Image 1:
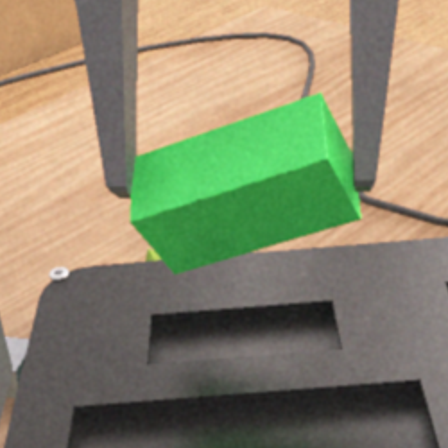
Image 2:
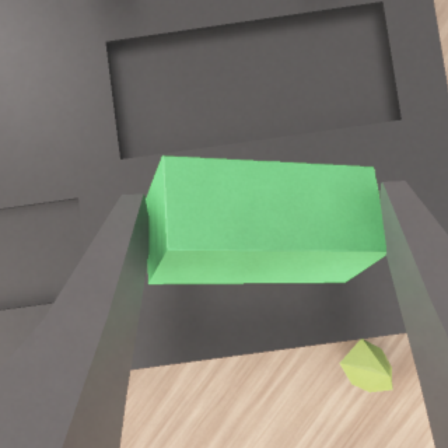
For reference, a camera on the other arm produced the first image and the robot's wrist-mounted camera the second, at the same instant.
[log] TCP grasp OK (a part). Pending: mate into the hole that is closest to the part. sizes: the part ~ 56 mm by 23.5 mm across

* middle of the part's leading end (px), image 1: (263, 215)
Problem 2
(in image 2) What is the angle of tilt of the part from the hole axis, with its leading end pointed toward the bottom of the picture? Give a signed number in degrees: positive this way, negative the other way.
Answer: +20
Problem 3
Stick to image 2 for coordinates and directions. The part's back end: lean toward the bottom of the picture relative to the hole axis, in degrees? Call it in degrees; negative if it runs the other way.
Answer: -20
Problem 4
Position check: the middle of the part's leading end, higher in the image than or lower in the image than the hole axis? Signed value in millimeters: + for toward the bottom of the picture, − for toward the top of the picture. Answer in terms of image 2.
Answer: +6.6
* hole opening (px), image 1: (243, 331)
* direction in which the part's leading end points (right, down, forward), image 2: [-0.28, 0.41, 0.87]
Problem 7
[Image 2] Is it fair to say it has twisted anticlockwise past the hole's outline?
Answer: No
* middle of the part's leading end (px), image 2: (246, 242)
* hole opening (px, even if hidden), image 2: (271, 221)
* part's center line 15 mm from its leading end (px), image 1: (242, 184)
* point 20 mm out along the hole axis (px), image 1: (237, 276)
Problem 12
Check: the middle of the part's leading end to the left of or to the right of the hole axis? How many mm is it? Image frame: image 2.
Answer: 7.9 mm left
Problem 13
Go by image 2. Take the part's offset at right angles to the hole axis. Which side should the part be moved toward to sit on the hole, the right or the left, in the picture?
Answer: right
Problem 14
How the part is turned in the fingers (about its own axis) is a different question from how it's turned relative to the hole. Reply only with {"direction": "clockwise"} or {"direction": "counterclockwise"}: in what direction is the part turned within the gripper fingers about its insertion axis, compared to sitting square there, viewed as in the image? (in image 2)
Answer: {"direction": "counterclockwise"}
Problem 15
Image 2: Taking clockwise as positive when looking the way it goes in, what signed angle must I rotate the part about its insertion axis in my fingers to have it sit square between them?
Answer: 4°
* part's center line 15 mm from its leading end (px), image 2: (264, 222)
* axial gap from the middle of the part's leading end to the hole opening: 36.2 mm
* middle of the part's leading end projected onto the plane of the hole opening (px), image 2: (248, 241)
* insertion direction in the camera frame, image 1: [0.08, 0.80, 0.59]
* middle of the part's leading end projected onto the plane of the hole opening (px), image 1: (270, 317)
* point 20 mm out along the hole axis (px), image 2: (273, 220)
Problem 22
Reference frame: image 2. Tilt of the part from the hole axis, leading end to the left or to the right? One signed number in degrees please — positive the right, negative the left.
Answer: -18
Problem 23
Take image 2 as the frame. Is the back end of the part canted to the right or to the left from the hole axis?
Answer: right
